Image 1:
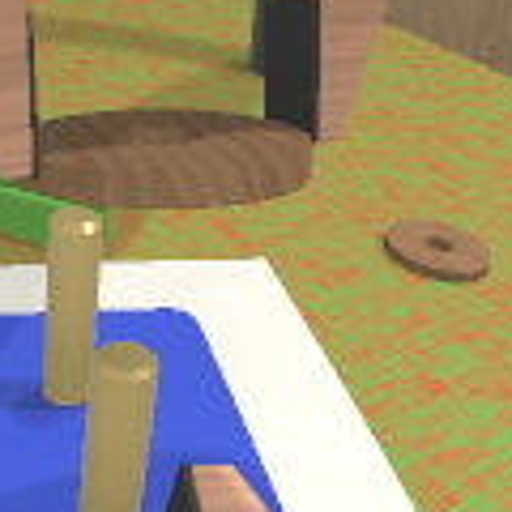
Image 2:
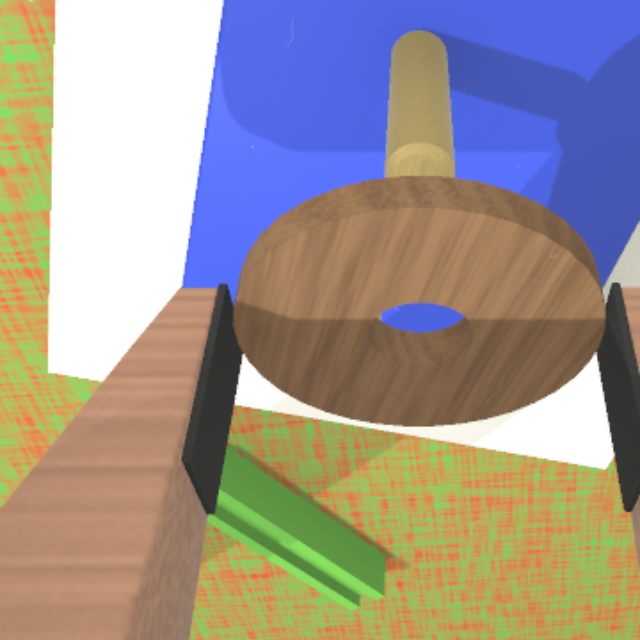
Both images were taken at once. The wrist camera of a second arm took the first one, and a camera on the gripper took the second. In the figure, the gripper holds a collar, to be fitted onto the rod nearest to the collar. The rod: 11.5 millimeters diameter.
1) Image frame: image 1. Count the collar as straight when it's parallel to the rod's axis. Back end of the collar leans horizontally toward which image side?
Left
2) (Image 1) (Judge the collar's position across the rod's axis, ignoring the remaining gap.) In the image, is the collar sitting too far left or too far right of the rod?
Right
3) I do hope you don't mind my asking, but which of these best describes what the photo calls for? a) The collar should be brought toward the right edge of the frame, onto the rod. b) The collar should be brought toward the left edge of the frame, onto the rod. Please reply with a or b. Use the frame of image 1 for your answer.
b
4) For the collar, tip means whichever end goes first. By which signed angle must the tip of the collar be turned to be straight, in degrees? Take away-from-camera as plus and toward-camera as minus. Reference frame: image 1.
+9°
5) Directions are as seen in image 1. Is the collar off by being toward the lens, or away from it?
Toward the lens, 4.2 mm.
